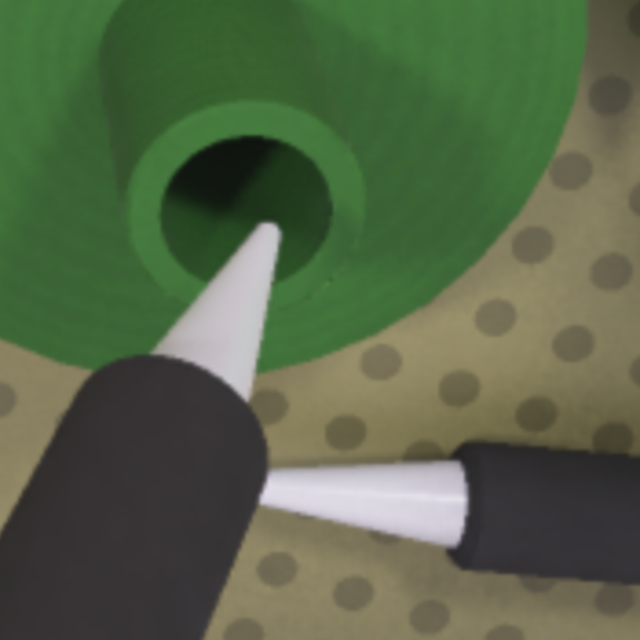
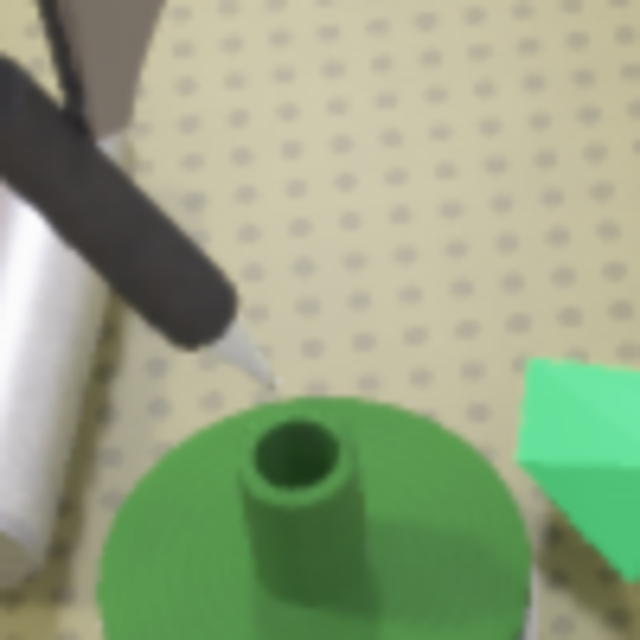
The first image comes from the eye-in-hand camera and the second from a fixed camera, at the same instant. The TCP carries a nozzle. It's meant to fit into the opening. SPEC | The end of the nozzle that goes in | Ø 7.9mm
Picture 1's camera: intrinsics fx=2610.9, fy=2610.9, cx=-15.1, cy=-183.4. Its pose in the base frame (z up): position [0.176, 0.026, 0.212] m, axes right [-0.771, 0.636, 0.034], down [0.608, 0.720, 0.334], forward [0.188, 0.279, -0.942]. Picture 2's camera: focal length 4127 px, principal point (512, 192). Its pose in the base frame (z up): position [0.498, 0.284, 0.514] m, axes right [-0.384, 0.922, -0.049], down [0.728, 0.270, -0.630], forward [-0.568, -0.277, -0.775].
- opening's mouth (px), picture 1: (246, 213)
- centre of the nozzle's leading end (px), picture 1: (268, 233)
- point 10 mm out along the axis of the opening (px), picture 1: (265, 285)
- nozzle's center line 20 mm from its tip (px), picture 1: (190, 398)
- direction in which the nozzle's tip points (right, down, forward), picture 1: [0.32, -0.34, 0.88]
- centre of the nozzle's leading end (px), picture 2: (273, 384)
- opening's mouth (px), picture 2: (296, 455)
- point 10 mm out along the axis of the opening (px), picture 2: (289, 412)
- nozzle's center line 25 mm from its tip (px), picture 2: (198, 310)
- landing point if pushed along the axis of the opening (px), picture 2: (280, 432)
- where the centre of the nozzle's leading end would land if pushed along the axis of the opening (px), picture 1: (246, 155)

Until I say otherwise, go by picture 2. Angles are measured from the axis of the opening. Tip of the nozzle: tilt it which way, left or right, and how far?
19.2° to the left

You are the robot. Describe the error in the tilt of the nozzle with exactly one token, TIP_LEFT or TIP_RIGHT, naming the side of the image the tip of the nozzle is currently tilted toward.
TIP_RIGHT

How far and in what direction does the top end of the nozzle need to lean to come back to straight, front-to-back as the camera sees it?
8.5° away from the camera

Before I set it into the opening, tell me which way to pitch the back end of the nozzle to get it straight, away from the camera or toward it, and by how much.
Away from the camera by 8.5°

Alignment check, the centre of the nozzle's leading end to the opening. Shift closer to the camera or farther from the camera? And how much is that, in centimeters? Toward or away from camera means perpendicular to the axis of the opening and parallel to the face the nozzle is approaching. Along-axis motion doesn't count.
0.43 cm closer
